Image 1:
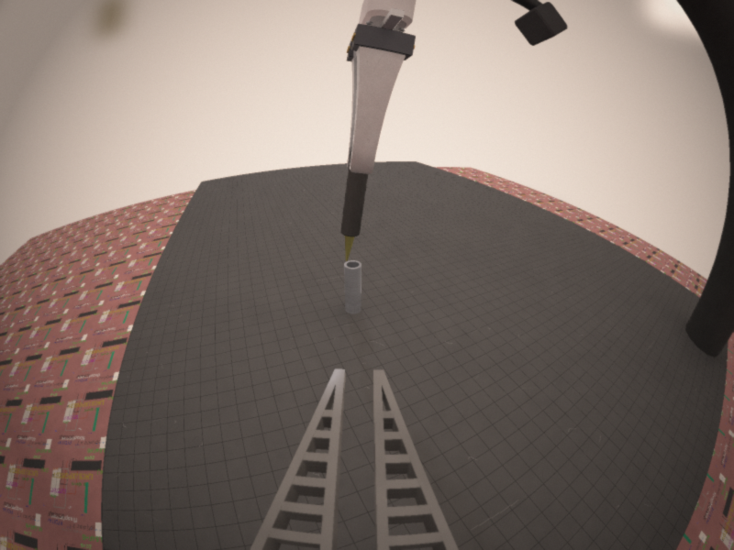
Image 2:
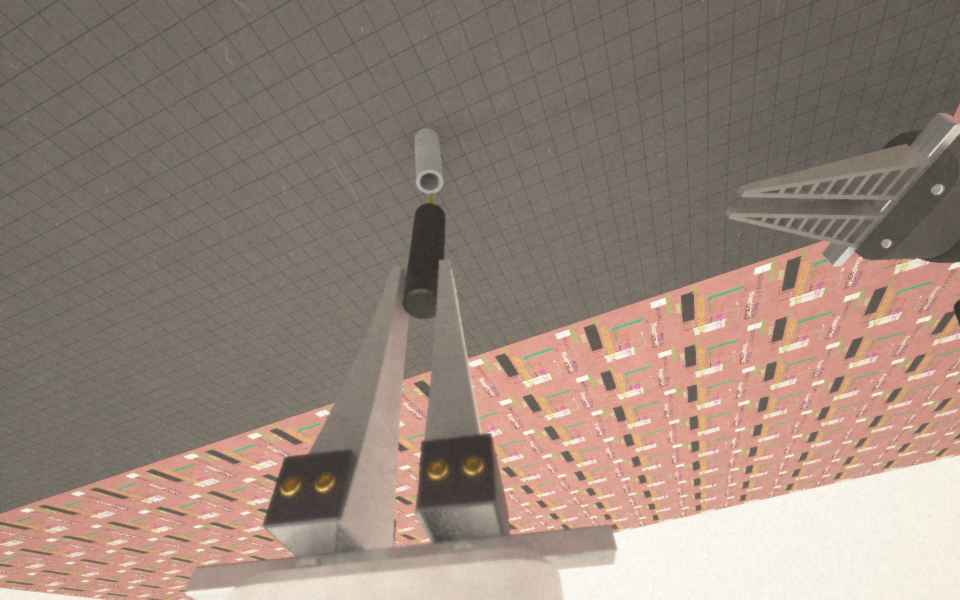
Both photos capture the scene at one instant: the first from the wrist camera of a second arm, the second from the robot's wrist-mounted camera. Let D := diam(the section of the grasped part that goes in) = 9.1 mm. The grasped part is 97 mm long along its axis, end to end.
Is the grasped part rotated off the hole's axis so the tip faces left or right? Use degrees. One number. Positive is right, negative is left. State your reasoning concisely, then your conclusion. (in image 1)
Tip at x=346, y=260
50 mm back along its center line: x=353, y=205
If it were straight, that would be at x=346, y=205
The difference has a component of 7.6 px right
At about 1.25 px/mm, that's 7.6 / 1.25 = 6.1 mm
Its rear end leans asin(6.1 / 50) = 7° that way, so its tip points left
Answer: -7
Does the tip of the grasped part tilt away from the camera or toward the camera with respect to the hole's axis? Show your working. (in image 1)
If it were straight, the grasped part would be seen about 62° from end-on
It's seen about 66° from end-on
Its rear end leans 66 - 62 = 4° away from the camera, so its tip points toward the camera
Answer: toward
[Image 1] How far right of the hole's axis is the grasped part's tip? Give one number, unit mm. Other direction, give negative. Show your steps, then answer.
Tip at x=346, y=260, hole at x=352, y=264
Gap along the axis ≈ 3.9 mm
Pushed straight in, it lands at x=346, y=264
Its miss has a component of 6.1 px left
Scale that way ≈ 1.14 px/mm
Offset = 6.1 / 1.14 = 5.4 mm
Answer: -5.4
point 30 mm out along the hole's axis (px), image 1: x=352, y=233
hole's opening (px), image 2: x=429, y=182
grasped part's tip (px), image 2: x=432, y=194
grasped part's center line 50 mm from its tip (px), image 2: x=428, y=242
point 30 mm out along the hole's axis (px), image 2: x=432, y=213
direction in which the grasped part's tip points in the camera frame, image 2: [-0.04, -0.65, 0.76]
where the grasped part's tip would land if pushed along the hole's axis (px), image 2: x=431, y=190
